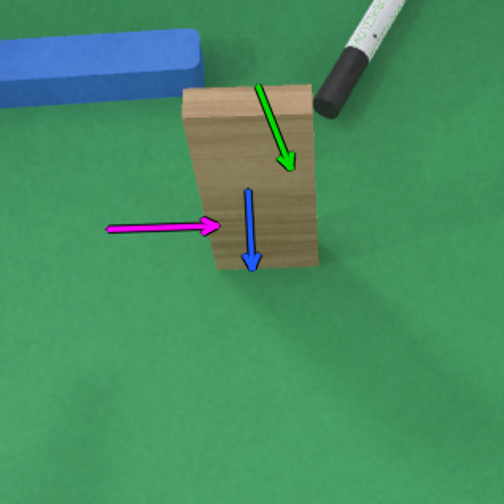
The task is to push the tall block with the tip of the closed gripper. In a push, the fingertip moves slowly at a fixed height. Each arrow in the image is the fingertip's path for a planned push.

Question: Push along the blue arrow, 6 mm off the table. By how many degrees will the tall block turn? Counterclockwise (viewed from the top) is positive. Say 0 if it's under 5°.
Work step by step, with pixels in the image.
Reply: The push goes from (248, 191) to (252, 268).
In the image, it goes mostly down.
The center of mass is at (258, 187). Projected to the push's height, it's at (266, 249).
The push's line passes left of the center of mass.
Pushing down, left of the center of mass, turns it counterclockwise.
Answer: 56
